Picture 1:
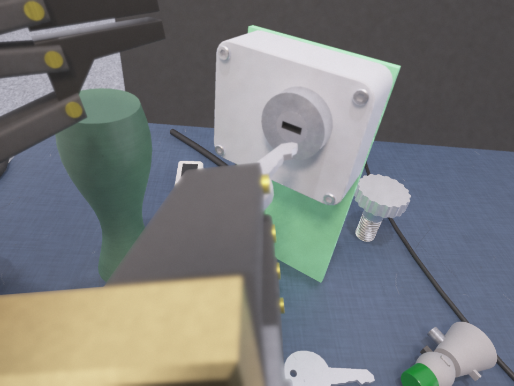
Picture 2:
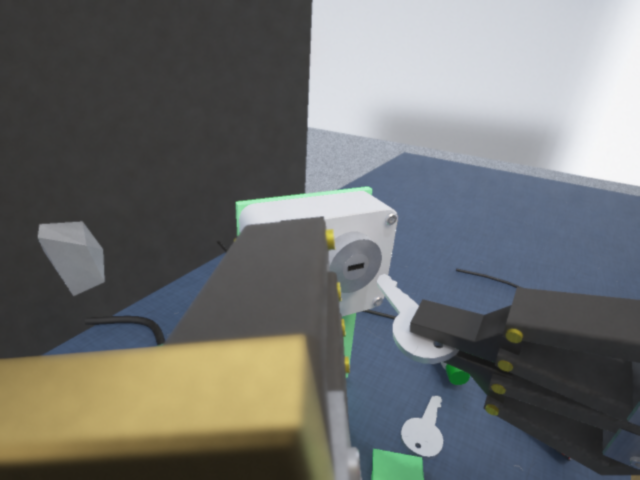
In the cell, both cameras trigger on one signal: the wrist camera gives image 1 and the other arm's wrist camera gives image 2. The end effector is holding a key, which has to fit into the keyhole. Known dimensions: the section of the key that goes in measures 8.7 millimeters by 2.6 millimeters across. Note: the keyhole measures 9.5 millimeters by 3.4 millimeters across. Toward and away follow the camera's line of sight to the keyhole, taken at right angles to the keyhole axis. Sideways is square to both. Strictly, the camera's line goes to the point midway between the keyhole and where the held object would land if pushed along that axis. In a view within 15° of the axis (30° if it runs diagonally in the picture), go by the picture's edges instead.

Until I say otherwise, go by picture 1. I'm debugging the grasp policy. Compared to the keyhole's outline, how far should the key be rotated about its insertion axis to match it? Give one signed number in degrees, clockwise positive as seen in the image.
13°
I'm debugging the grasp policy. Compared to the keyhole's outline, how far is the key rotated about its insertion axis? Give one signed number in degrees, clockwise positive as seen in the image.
-13°
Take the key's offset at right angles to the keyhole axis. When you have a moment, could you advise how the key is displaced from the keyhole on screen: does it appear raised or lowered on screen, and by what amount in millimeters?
Lowered, 6.6 mm
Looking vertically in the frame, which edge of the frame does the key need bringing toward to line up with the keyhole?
The top edge
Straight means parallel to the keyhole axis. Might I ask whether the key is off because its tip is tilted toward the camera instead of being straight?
Yes
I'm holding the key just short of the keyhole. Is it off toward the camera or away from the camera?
It's off toward the camera.
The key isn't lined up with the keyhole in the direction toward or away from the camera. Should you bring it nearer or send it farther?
Farther
